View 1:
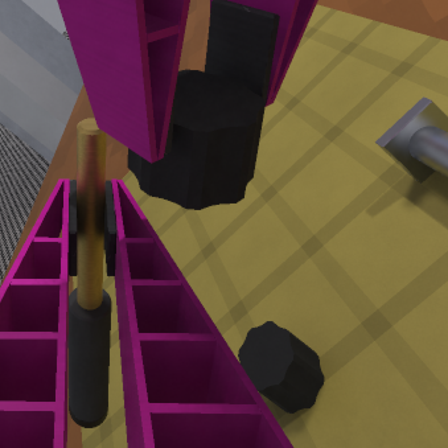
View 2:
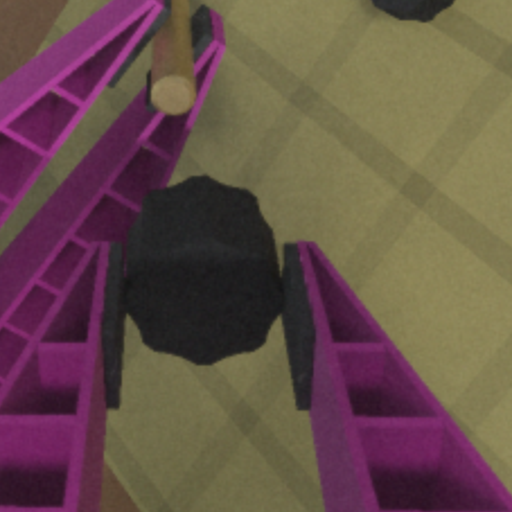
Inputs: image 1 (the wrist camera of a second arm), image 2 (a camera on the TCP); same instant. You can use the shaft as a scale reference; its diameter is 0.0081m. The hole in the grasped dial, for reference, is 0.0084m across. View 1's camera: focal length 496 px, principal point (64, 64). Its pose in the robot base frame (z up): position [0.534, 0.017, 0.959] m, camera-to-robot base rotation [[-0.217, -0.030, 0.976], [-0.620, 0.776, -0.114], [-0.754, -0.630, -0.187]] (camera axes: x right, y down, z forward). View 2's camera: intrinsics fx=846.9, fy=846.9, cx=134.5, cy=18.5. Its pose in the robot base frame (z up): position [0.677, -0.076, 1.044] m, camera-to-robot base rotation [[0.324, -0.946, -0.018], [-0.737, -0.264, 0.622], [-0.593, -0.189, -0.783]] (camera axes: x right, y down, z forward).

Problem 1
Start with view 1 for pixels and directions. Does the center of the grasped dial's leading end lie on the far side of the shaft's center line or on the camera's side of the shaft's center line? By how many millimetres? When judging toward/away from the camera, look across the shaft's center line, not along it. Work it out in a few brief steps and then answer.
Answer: View 1: leading end at (188, 169), shaft at (91, 124)
View 2: leading end at (200, 235), shaft at (173, 98)
Let g be the gap along the axis, d the offset away from view 1's camera, and s the offset to the right in view 1
s ≈ 24.3 mm
In view 1 it looks -10.0 mm out along the axis: 0.86 g + 0.51 d - 0.05 s = -10.0
In view 2 it looks 26.5 mm out along the axis: 0.48 g - 0.62 d + 0.62 s = 26.5
Solving: g = 0.5 mm, d = -18.1 mm
Final answer: 18.1 mm to the camera's side
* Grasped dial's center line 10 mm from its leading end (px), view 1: (192, 132)
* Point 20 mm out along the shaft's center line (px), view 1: (92, 55)
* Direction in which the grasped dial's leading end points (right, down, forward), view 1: [0.02, 0.91, 0.41]
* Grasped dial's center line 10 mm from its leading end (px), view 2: (202, 269)
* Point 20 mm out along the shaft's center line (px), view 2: (174, 159)
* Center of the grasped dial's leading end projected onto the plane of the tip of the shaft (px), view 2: (200, 233)
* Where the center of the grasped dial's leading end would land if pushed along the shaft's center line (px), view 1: (188, 172)
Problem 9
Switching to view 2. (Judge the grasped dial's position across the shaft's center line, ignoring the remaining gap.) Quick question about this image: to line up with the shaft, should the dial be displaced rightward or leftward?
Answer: It should be displaced leftward.
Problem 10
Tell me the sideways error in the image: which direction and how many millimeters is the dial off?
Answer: Right, 3.7 mm
